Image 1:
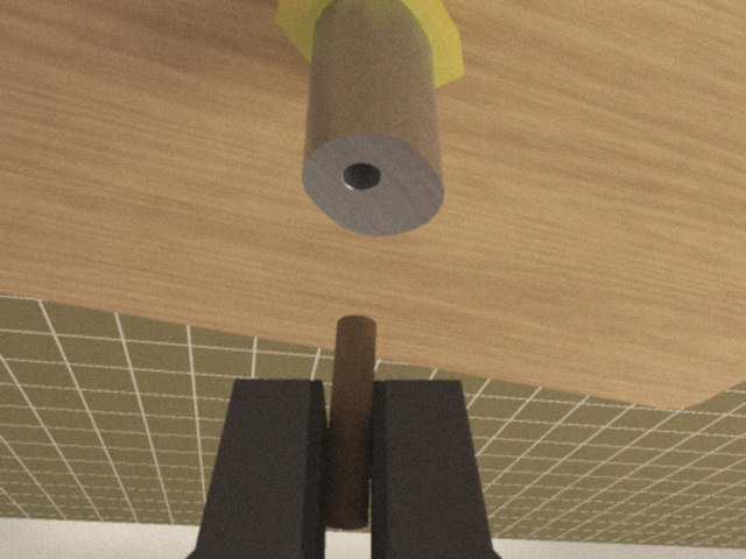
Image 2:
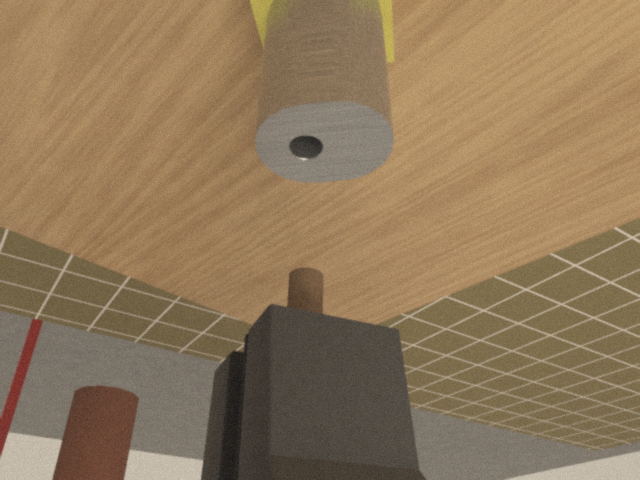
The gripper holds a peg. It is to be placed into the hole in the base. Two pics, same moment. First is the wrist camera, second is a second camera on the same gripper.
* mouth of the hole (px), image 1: [361, 177]
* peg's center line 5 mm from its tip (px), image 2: [305, 301]
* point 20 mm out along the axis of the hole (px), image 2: [303, 228]
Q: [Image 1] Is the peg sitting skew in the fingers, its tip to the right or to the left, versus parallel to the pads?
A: right
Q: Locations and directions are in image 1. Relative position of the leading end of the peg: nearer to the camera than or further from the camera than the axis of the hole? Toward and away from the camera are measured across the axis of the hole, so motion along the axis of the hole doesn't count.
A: further
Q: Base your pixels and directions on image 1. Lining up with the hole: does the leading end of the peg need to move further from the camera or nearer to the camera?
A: nearer
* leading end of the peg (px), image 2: [306, 275]
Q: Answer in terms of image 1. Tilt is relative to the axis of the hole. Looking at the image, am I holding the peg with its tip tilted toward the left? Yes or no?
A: No
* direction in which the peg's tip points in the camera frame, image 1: [0.04, -0.83, 0.56]
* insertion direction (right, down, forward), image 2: [0.00, -0.83, 0.56]
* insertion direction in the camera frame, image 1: [0.00, -0.83, 0.56]
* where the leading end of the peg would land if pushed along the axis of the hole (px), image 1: [358, 180]
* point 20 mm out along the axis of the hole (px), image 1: [361, 270]
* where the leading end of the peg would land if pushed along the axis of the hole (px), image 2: [308, 151]
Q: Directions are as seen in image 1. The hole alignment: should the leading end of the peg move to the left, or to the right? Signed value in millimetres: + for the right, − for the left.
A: 1
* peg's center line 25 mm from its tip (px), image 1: [346, 491]
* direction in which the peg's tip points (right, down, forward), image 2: [0.02, -0.85, 0.53]
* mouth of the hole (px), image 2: [306, 147]
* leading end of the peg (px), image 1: [356, 325]
